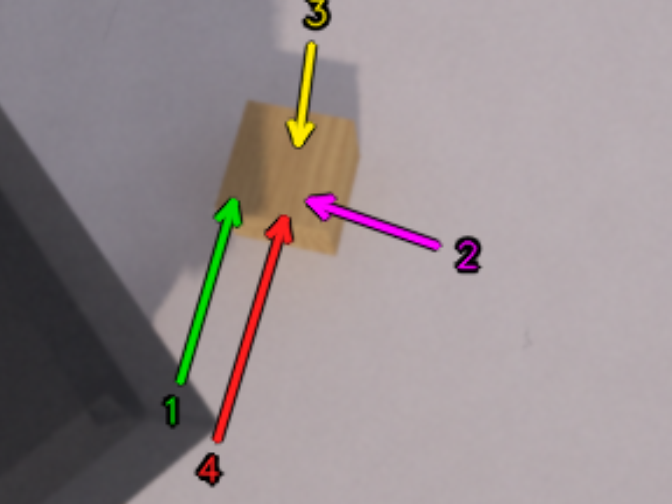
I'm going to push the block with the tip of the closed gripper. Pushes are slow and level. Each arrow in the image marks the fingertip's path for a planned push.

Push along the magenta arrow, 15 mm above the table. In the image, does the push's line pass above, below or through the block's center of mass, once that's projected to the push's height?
Below it

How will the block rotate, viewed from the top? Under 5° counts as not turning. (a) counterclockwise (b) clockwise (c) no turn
b
